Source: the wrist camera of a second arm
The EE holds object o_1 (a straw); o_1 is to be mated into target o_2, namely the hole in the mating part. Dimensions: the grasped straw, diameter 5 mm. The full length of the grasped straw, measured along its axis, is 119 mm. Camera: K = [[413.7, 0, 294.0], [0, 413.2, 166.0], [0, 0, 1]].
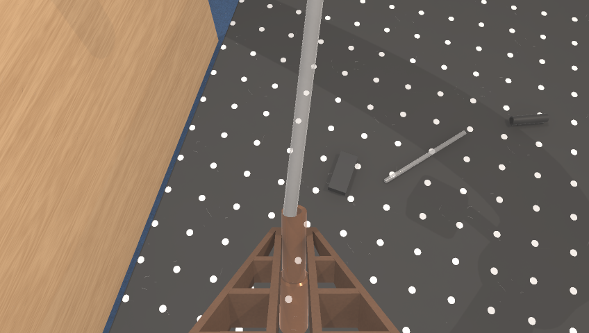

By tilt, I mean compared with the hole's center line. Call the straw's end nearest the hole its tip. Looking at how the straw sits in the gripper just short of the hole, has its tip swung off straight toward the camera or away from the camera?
Its tip has swung 7° toward the camera.
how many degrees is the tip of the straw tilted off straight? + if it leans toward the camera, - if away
+7°
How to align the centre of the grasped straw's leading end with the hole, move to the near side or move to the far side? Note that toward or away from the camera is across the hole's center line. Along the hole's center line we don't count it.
far side
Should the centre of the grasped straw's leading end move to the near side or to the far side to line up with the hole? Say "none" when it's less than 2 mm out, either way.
far side
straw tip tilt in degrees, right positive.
-6
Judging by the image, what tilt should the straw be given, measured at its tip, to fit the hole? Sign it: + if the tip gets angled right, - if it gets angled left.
6°
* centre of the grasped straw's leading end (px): (289, 214)
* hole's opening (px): (294, 211)
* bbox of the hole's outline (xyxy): [286, 207, 301, 215]
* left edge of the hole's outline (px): (286, 211)
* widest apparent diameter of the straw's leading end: 14 px
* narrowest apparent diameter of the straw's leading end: 6 px
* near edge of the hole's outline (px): (294, 215)
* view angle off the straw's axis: 65°
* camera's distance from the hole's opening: 16.0 cm
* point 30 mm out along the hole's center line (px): (294, 138)
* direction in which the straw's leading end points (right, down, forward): [-0.11, 0.94, 0.31]
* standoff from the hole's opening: 2.5 mm
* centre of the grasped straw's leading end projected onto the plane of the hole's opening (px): (289, 220)
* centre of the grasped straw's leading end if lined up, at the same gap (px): (294, 205)
